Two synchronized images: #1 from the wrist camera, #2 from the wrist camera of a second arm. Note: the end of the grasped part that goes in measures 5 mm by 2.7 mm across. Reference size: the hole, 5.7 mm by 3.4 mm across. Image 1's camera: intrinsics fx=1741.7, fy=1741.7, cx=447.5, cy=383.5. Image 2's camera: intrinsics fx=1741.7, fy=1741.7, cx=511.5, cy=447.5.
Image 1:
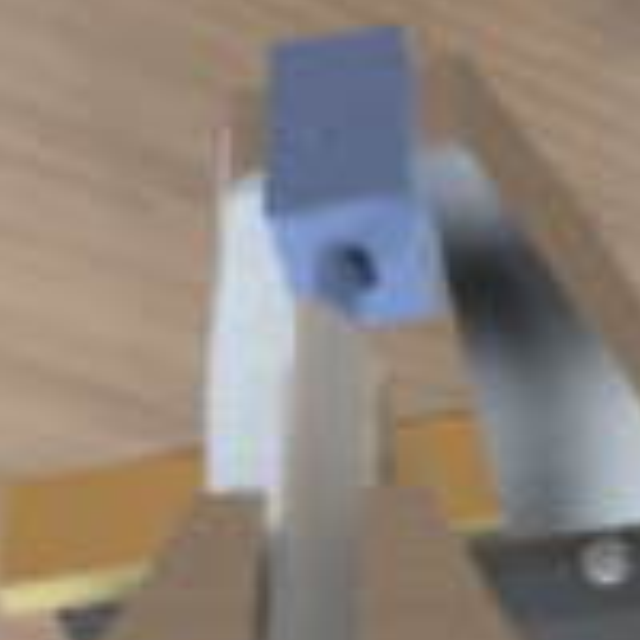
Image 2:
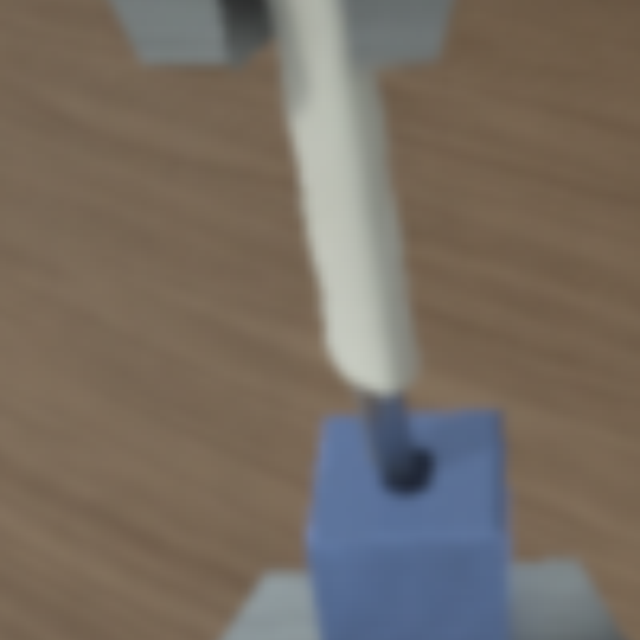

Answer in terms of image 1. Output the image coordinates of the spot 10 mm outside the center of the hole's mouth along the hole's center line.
(355, 354)
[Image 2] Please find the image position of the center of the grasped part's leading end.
(390, 460)
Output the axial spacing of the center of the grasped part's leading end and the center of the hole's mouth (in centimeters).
0.02
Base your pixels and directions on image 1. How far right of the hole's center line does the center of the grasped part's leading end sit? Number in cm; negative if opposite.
-0.14
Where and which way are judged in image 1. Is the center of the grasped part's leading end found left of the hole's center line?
Yes
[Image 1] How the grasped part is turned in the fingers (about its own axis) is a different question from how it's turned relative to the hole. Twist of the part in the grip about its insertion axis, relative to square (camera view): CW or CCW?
CCW
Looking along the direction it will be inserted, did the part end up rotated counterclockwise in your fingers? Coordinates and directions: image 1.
Yes
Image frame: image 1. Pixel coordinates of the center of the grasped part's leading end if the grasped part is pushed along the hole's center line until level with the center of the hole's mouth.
(338, 263)
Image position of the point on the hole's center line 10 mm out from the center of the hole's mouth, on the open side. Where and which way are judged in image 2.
(395, 343)
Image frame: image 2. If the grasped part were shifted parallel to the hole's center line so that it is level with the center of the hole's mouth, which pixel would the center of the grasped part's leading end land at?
(391, 463)
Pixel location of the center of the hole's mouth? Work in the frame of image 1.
(354, 269)
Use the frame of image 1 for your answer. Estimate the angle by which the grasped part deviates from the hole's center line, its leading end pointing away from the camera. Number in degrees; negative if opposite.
-1
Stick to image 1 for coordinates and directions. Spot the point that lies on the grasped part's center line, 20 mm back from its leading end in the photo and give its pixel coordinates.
(329, 445)
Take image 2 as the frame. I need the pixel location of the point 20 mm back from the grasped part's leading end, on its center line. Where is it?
(347, 195)
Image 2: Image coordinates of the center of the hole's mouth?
(408, 470)
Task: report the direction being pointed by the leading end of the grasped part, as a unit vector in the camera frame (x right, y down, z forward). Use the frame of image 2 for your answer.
[0.09, 0.82, 0.57]
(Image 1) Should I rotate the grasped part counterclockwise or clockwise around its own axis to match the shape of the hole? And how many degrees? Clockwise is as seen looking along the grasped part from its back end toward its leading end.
Can't tell exactly from this view: somewhere between 36° clockwise and 3° clockwise. I'd look again from closer, or from another side.
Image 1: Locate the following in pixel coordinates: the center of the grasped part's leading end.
(338, 265)
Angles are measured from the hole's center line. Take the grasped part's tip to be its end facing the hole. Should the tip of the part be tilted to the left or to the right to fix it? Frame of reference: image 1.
The tip should be tilted to the left.
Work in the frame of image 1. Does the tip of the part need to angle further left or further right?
Further left
